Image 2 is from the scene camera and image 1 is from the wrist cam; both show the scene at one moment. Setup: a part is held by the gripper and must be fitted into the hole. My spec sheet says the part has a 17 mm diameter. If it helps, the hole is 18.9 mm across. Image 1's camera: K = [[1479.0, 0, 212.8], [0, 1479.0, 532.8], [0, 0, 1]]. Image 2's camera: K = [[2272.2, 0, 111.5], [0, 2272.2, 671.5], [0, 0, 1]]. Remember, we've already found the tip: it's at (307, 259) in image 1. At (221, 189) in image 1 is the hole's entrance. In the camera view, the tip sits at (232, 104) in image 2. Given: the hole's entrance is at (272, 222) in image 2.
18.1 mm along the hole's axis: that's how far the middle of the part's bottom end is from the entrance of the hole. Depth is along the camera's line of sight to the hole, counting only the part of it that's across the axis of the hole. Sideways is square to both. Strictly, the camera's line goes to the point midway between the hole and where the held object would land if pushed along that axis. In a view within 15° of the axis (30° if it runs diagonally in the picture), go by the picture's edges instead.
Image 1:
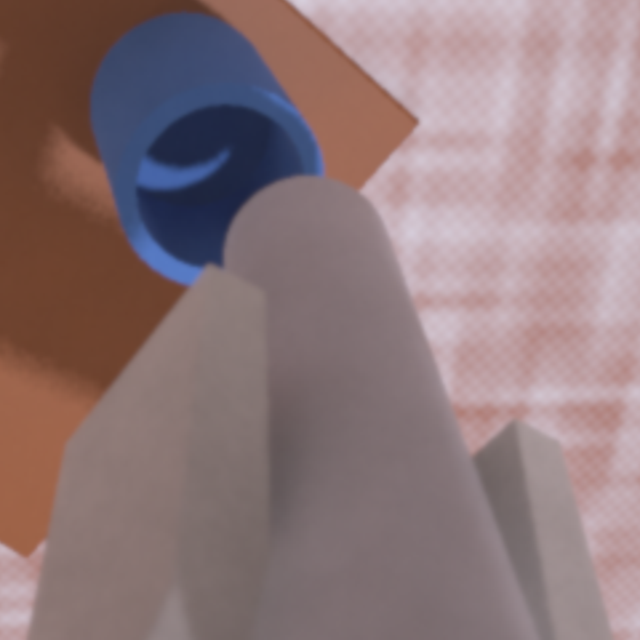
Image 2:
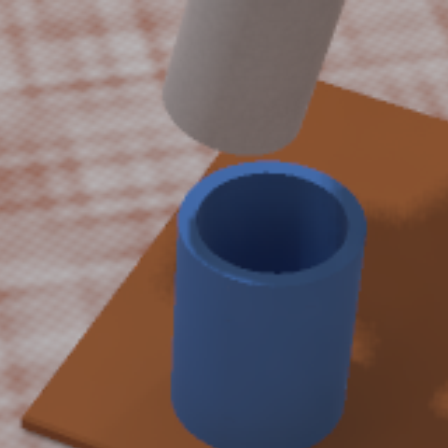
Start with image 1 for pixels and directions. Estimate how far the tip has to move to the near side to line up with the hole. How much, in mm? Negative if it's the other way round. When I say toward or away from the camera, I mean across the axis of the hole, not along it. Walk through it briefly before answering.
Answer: Image 1: tip at (307, 259), hole at (221, 189)
Image 2: tip at (232, 104), hole at (272, 222)
Let g be the gap along the axis, d the offset away from image 1's camera, and s the offset to the right in image 1
s ≈ 4.7 mm
In image 1 it looks 10.0 mm out along the axis: 0.38 g + 0.93 d - 0.03 s = 10.0
In image 2 it looks 13.2 mm out along the axis: 0.76 g + 0.44 d - 0.47 s = 13.2
Solving: g = 18.3 mm, d = 3.4 mm
Answer: +3.4

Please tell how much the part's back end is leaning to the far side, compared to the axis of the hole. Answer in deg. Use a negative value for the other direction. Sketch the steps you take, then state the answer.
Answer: If it were straight, the part would be seen about 26° from end-on
It's seen about 17° from end-on
Its back end leans 26 - 17 = 9° to the near side, so its tip points to the far side
Answer: -9

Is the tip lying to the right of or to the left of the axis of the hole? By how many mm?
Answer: Right, 4.7 mm

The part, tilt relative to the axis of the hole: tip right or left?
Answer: Right
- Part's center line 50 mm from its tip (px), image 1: (344, 463)
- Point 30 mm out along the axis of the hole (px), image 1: (274, 300)
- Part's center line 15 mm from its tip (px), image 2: (264, 3)
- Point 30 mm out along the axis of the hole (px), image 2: (289, 18)
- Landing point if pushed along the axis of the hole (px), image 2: (224, 223)
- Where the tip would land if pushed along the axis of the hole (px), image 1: (272, 196)

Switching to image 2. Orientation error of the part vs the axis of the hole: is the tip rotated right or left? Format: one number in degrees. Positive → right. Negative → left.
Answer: -11

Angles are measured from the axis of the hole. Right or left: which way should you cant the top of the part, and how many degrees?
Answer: Left, 11 degrees

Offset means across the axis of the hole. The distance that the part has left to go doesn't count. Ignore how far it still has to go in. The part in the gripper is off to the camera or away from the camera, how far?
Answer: To the camera, 0.9 mm.
